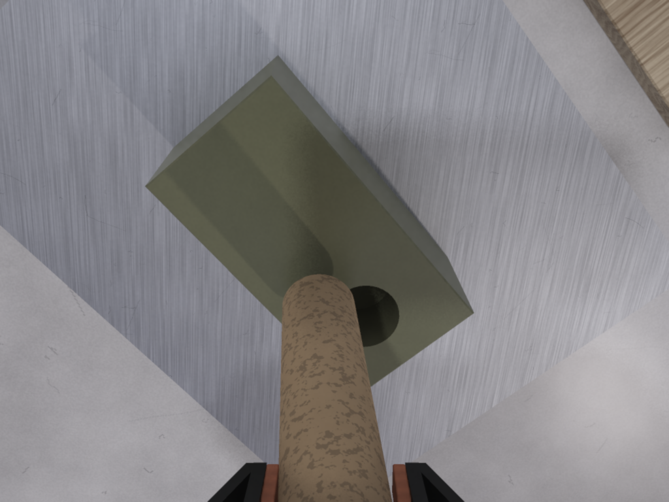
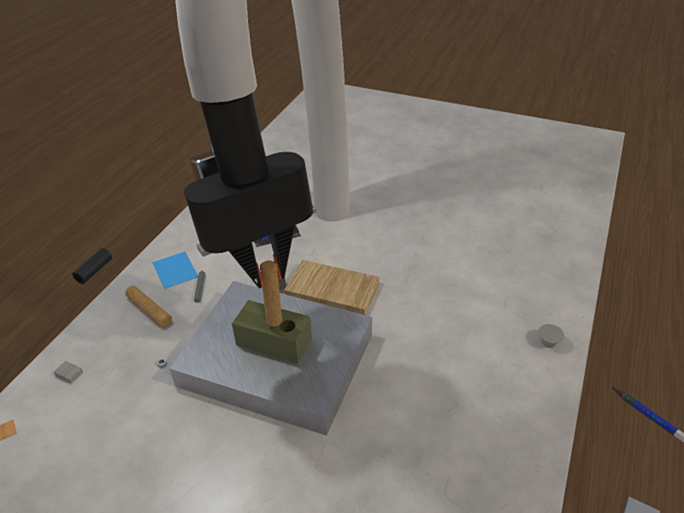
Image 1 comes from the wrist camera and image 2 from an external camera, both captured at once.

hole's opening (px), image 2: [287, 325]
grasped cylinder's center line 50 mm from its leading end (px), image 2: [270, 288]
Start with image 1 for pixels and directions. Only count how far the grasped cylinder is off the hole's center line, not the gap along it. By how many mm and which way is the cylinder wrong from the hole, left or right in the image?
11 mm left
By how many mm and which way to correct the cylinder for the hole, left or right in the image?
11 mm right
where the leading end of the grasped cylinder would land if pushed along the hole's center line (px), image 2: [274, 325]
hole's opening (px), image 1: [364, 316]
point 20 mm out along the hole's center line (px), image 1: [371, 359]
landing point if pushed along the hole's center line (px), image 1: [317, 291]
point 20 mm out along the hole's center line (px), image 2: [286, 313]
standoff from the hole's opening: 6 mm
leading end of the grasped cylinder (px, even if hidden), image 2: [274, 321]
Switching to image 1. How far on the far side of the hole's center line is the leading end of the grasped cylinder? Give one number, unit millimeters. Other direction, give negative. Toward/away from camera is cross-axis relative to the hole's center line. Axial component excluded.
-8
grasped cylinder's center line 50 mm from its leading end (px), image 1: [329, 436]
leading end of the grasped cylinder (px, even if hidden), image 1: [318, 303]
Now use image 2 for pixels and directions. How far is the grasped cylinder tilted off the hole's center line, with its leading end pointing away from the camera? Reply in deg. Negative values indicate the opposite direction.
0
